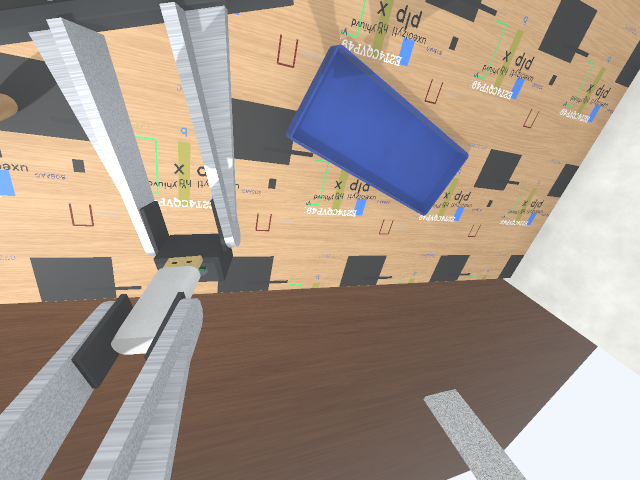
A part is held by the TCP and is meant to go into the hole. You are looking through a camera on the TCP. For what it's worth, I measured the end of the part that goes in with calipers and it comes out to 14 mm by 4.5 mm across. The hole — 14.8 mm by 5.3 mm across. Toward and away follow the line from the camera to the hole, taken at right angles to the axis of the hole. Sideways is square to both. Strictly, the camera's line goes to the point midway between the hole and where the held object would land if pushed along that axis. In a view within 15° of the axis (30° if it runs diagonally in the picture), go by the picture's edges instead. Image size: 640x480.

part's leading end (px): (186, 260)
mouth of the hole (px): (191, 271)
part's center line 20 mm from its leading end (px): (169, 292)
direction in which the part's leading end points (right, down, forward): [-0.03, -0.53, 0.85]
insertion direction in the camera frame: [-0.03, -0.54, 0.84]
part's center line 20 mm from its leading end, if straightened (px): (168, 293)
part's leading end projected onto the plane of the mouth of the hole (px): (189, 256)
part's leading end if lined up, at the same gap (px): (189, 275)
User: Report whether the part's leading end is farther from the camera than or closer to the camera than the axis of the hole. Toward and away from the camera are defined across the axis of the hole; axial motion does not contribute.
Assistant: closer
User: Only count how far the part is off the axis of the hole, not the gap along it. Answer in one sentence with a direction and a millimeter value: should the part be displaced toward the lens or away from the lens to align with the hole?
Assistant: It should be displaced 7.7 mm away from the lens.
